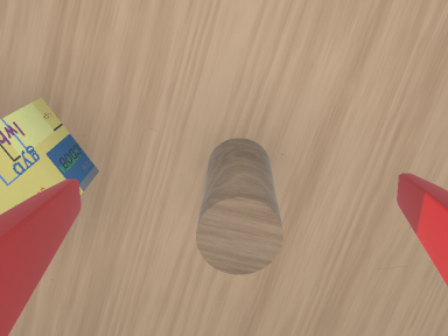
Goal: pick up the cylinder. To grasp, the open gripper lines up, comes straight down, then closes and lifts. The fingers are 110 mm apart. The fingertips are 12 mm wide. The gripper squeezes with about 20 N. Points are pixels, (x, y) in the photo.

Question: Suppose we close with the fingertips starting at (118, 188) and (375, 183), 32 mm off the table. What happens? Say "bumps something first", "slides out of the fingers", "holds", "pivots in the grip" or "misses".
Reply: holds
